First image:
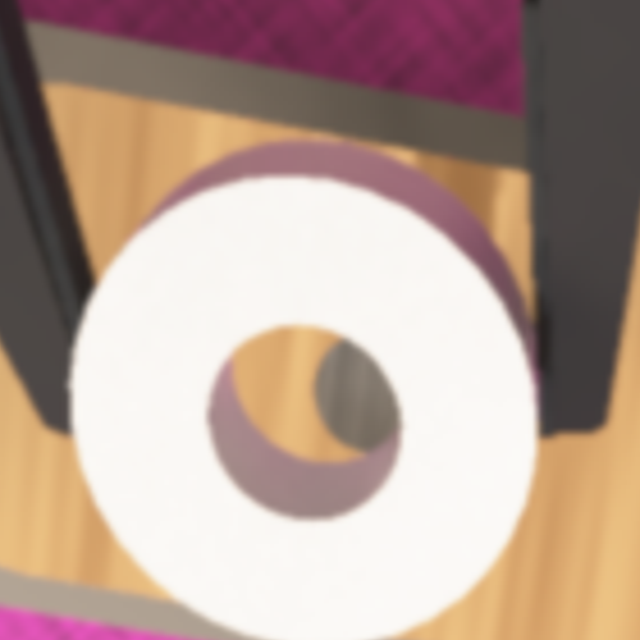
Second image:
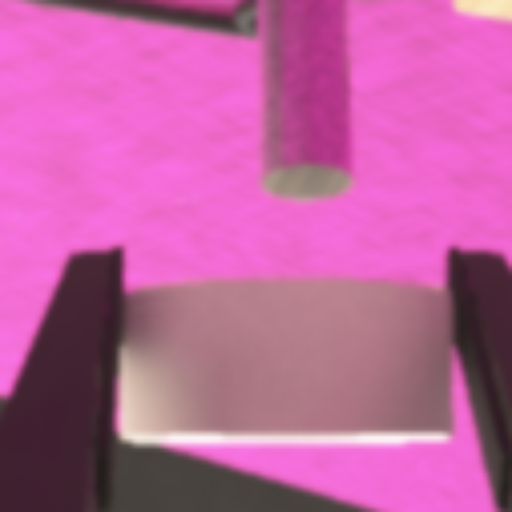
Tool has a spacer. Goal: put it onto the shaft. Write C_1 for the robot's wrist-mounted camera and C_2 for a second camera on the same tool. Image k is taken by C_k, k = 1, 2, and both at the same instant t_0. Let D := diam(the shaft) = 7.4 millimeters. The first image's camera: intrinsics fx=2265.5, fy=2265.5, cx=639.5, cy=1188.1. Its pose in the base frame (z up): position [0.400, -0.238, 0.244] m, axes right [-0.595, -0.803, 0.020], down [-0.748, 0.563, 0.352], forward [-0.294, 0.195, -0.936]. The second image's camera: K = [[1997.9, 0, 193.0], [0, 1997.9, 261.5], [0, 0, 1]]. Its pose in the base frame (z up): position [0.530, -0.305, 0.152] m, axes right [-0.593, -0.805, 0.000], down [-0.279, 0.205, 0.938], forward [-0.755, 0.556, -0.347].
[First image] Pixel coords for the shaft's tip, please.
(371, 393)
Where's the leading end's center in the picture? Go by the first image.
(323, 370)
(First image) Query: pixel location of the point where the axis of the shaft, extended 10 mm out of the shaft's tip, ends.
(356, 397)
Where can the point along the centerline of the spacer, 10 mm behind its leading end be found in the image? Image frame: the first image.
(307, 418)
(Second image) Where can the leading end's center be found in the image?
(286, 292)
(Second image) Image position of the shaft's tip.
(307, 183)
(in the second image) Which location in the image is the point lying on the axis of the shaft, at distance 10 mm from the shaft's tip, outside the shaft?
(309, 301)
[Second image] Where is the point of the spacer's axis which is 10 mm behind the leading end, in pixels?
(287, 422)
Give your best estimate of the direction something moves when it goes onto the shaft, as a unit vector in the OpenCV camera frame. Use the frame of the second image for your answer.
[0.00, -0.94, 0.35]
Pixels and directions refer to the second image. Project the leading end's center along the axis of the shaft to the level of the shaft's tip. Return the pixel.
(284, 176)
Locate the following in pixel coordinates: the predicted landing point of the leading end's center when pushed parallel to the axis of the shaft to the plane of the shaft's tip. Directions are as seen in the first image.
(340, 368)
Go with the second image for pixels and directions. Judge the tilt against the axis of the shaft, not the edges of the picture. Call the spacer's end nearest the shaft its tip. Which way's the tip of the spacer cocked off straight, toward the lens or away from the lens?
Toward
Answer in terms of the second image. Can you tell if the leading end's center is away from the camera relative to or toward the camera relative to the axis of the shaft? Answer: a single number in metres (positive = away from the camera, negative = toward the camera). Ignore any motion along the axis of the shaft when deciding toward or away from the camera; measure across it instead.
-0.002
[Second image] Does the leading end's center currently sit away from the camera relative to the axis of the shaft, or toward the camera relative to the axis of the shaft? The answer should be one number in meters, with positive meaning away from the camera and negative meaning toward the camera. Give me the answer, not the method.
-0.002
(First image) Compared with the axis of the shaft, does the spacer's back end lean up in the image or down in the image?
Down
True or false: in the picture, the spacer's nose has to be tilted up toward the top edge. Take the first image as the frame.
False
